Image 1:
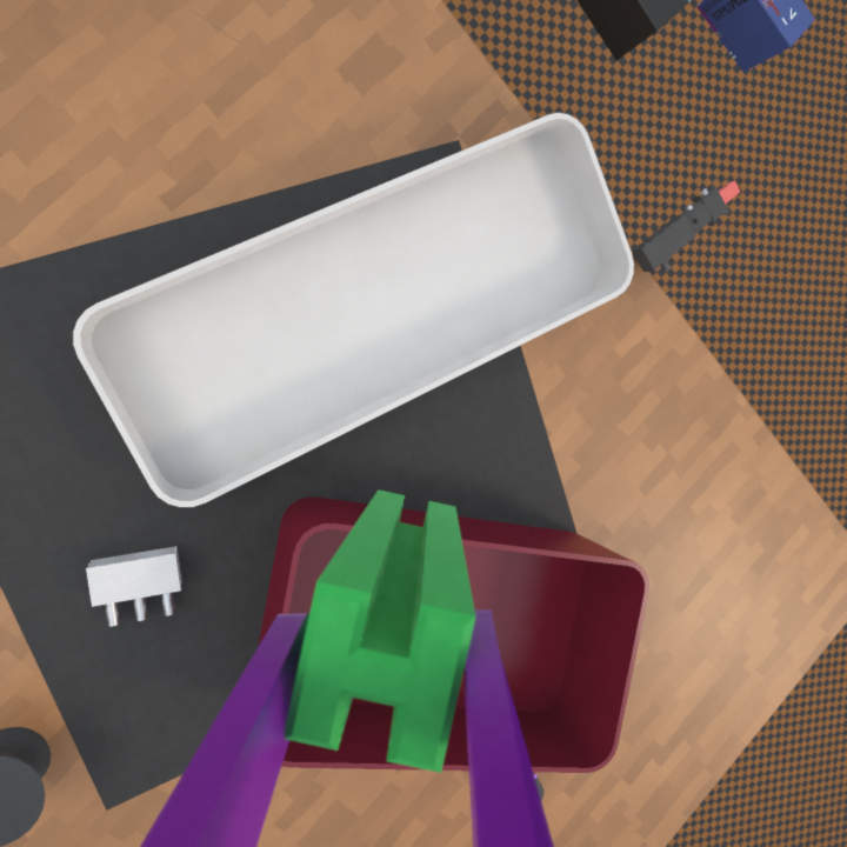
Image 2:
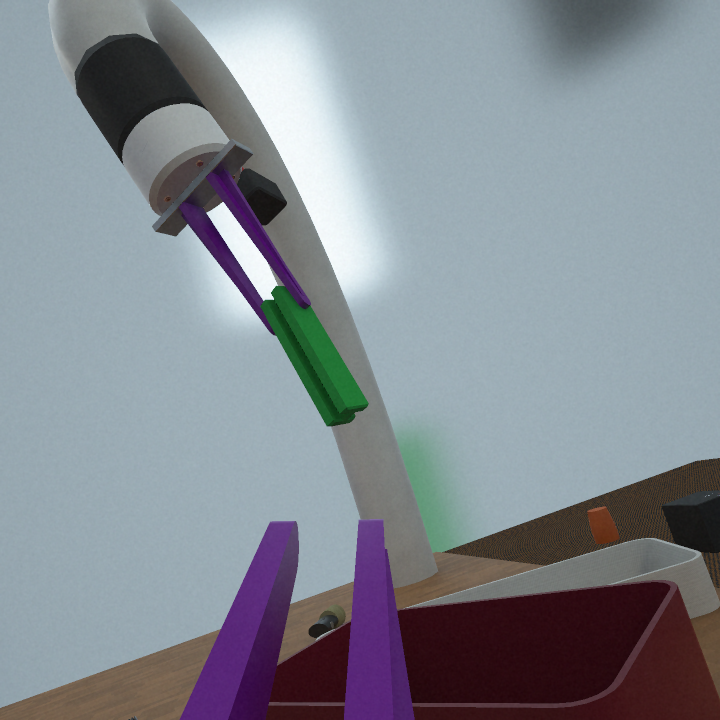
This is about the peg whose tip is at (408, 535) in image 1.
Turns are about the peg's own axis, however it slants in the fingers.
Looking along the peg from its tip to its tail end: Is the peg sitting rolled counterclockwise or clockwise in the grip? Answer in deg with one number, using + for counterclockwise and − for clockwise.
14

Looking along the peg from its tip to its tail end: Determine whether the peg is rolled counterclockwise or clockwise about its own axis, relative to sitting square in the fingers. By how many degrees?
14° counterclockwise

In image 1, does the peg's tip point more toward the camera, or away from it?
Away

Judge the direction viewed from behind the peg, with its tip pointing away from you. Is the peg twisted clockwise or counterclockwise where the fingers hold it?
Clockwise
